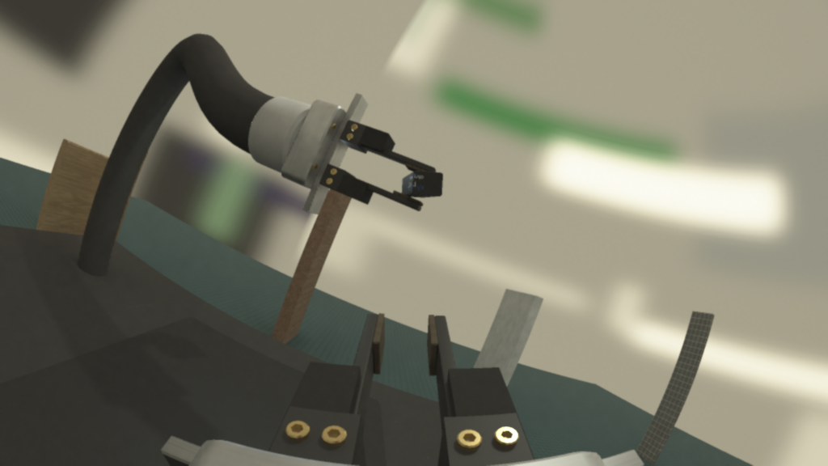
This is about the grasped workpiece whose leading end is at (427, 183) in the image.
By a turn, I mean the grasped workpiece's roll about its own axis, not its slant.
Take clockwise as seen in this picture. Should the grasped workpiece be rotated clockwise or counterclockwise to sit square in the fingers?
Clockwise
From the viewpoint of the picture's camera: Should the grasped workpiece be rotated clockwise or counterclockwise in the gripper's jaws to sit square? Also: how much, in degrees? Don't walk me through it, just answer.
Clockwise, 21°
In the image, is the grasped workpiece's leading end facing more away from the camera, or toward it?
Toward
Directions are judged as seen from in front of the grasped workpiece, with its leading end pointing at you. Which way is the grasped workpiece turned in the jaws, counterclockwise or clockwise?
Counterclockwise
